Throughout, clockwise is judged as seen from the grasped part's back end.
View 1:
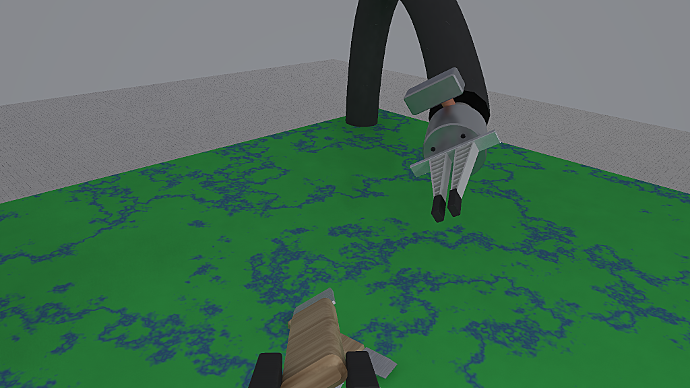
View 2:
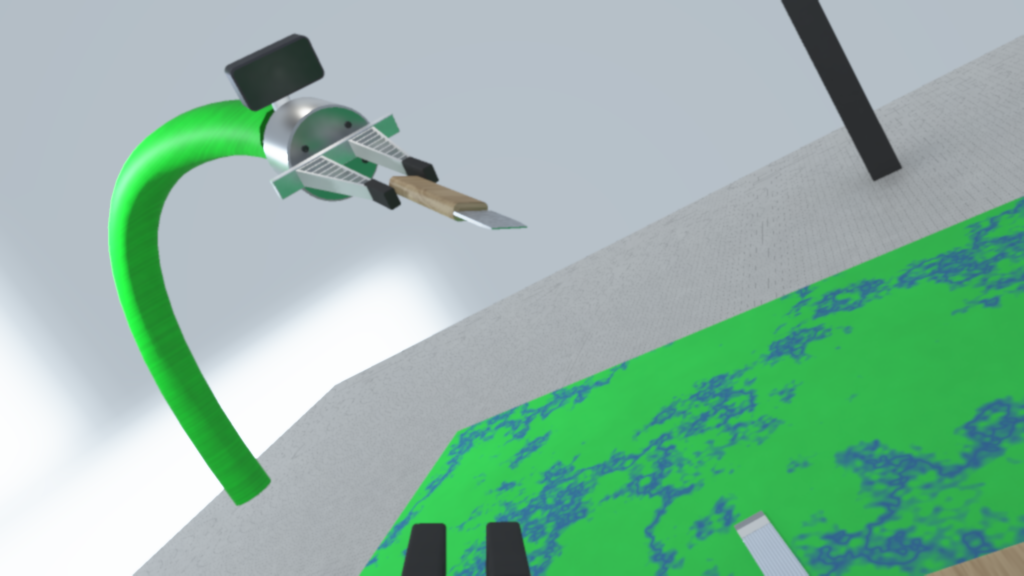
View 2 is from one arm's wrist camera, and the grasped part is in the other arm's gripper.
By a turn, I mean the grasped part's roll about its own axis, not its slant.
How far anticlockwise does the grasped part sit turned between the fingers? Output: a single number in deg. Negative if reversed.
30
